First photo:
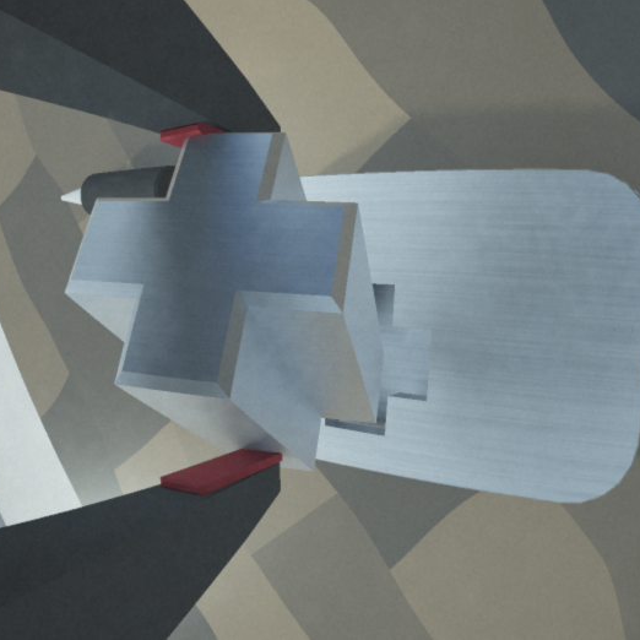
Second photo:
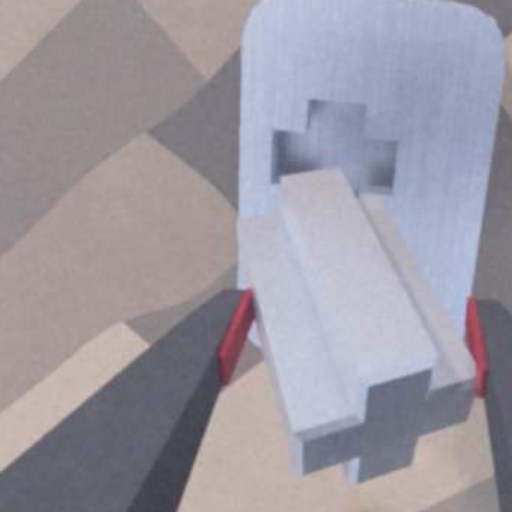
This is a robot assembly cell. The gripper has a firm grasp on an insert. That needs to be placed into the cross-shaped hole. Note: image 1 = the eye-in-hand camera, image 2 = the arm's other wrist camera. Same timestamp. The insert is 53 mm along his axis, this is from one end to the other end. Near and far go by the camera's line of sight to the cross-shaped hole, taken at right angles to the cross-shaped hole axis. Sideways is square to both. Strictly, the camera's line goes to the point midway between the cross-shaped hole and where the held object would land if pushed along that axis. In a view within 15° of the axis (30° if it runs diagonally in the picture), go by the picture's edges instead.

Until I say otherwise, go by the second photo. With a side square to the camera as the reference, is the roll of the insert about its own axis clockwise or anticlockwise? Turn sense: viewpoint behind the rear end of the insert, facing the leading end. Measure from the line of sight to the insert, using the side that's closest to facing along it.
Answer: Clockwise
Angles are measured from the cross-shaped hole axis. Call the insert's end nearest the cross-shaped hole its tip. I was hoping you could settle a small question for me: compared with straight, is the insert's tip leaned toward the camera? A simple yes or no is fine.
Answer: Yes
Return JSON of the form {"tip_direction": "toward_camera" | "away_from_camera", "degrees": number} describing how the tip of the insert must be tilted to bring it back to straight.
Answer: {"tip_direction": "away_from_camera", "degrees": 11}
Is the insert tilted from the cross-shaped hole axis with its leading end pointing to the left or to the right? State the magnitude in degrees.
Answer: Left, 29 degrees
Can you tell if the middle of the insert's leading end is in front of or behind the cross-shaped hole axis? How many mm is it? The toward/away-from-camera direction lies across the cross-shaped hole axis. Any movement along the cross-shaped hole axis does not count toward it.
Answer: Behind, 4.6 mm
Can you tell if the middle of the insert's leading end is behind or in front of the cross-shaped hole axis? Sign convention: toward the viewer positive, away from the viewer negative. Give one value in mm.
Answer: -4.6
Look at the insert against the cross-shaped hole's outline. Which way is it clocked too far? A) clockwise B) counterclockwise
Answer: B
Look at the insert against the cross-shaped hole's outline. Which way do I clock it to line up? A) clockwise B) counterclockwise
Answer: A
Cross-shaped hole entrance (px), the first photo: [358, 357]
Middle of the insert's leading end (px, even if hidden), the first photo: [293, 381]
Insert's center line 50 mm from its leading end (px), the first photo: [207, 254]
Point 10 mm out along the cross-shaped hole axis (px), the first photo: [339, 360]
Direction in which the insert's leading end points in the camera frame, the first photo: [0.13, 0.40, 0.91]
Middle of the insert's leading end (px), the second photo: [308, 224]
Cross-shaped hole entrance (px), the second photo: [333, 163]
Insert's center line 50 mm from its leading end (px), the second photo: [386, 416]
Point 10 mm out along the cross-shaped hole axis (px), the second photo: [329, 173]
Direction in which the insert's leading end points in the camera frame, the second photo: [-0.35, -0.57, 0.74]
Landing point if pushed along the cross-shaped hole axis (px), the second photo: [326, 176]
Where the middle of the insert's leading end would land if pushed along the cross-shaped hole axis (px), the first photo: [374, 366]
